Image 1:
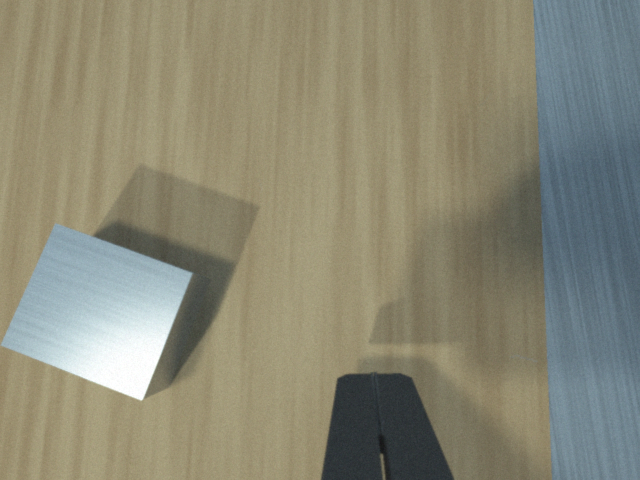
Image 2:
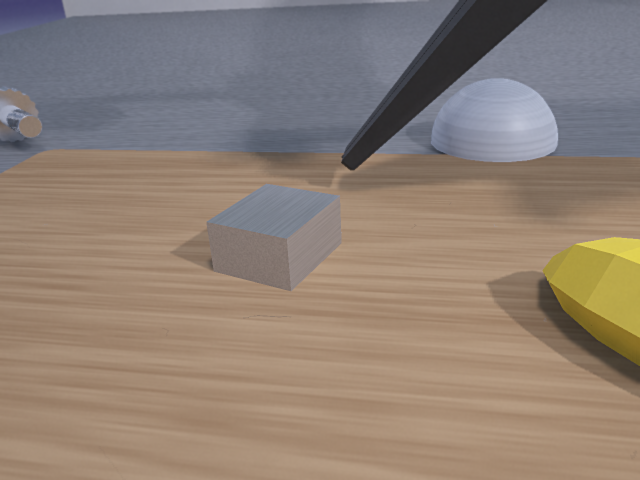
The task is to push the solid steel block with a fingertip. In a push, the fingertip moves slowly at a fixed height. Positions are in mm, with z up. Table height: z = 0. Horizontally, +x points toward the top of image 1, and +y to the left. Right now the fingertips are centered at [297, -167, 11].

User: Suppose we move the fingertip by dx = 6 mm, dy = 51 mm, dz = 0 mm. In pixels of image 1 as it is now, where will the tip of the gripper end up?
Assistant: [147, 352]

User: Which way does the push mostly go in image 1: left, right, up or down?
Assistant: left

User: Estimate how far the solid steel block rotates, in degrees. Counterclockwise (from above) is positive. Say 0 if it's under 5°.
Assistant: -19

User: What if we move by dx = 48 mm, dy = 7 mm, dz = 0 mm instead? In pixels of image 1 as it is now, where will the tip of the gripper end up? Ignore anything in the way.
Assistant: [338, 174]
